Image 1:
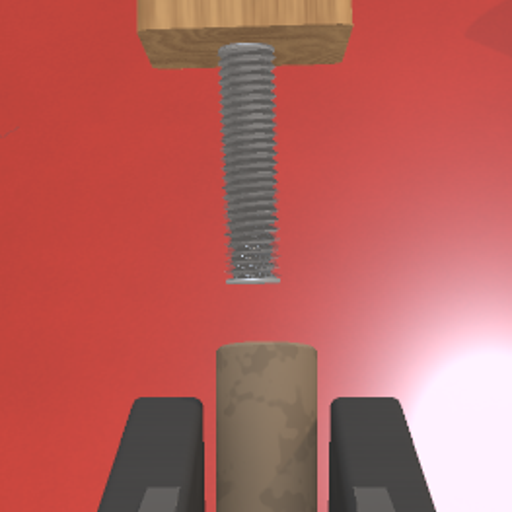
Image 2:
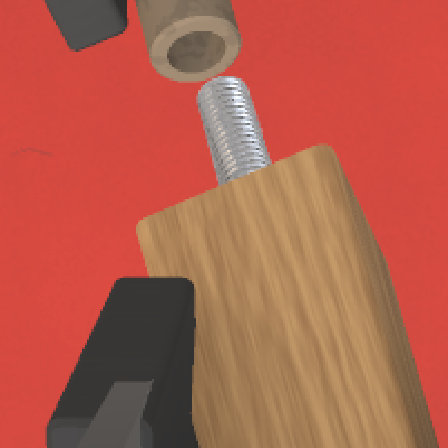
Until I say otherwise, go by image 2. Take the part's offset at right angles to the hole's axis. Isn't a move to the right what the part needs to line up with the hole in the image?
No
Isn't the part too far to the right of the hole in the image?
Yes
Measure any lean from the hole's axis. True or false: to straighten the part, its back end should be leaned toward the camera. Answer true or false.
false
